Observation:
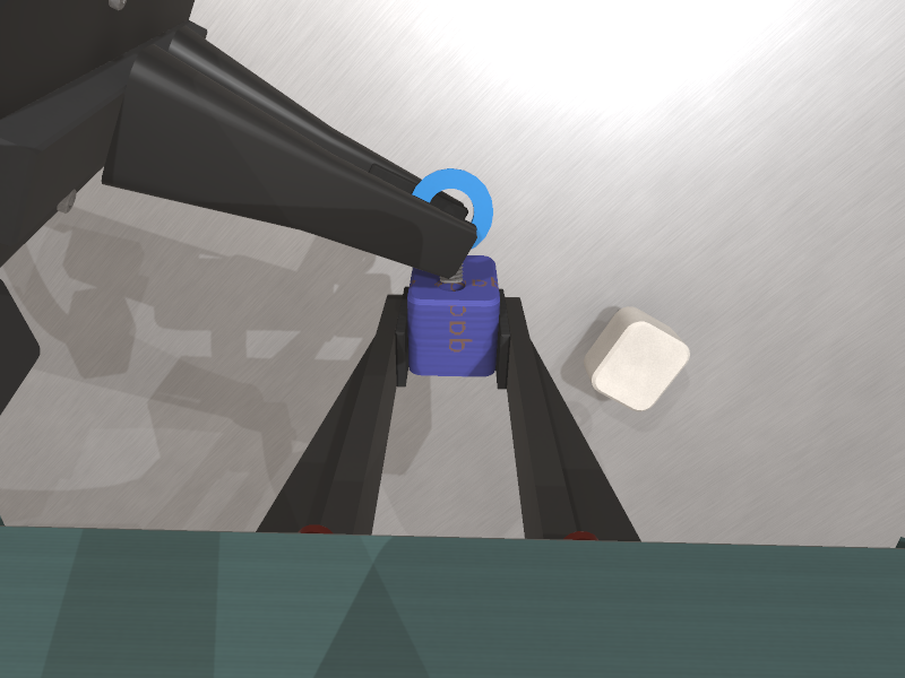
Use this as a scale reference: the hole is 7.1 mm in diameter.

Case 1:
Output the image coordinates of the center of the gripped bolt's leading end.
(451, 281)
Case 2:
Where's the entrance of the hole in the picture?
(451, 285)
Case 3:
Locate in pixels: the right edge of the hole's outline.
(465, 285)
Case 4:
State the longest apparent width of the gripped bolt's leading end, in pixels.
23
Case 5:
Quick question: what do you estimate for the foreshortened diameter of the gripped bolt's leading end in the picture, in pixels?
5
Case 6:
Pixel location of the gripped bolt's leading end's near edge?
(451, 283)
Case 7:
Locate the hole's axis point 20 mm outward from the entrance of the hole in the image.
(453, 208)
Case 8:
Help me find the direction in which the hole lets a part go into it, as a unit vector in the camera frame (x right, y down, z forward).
[-0.02, 0.87, 0.50]
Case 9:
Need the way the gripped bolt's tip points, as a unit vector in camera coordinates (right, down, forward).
[0.01, 0.96, 0.29]
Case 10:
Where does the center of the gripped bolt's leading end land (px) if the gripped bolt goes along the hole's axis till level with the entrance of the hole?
(451, 285)
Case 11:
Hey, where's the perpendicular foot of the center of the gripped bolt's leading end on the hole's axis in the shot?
(451, 280)
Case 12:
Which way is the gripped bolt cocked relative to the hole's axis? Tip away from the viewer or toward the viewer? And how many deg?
13.0 deg toward
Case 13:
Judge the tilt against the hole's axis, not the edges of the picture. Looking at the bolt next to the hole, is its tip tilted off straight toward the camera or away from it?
Its tip is tilted off toward the camera.
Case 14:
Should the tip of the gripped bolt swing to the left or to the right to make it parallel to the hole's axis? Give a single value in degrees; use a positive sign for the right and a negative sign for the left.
-1.6
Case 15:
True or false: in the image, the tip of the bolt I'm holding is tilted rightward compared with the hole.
True
